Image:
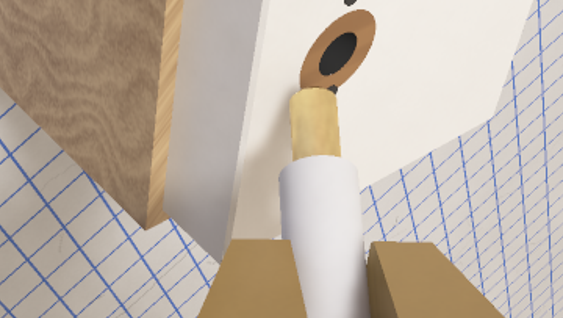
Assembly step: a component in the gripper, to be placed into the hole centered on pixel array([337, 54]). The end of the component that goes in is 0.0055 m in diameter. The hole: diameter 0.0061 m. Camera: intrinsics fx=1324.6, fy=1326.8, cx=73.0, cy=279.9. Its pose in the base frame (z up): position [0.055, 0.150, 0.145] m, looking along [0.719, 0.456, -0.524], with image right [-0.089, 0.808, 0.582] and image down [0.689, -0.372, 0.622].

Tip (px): (312, 95)
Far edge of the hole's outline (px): (347, 62)
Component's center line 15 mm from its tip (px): (320, 206)
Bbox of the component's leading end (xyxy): [296, 86, 329, 105]
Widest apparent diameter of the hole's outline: 52 px
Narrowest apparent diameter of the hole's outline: 25 px
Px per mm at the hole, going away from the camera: 4.2
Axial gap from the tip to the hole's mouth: 2.3 mm
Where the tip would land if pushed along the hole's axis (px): (299, 85)
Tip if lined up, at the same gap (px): (351, 64)
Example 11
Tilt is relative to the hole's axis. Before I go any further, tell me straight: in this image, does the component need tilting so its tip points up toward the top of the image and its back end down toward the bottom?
No
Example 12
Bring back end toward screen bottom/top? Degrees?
Toward screen top, 36°
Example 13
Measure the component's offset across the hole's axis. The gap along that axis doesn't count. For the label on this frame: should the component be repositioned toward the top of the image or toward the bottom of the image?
Top
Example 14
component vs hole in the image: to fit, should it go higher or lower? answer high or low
high
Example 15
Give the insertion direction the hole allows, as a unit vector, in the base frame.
[0.00, 0.00, -1.00]
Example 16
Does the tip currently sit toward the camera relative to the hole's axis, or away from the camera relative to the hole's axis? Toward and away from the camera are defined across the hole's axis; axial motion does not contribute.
Toward
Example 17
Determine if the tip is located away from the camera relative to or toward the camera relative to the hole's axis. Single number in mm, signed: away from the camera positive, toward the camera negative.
-2.4
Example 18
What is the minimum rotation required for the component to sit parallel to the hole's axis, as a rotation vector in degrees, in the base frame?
[-34, -18, 0]
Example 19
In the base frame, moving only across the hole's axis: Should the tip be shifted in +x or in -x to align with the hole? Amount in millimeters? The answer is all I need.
-x, 2.5 mm
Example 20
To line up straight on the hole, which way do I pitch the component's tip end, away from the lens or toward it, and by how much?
Toward the lens, 16°
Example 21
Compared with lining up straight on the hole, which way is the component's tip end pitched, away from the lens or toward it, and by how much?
Away from the lens, 16°
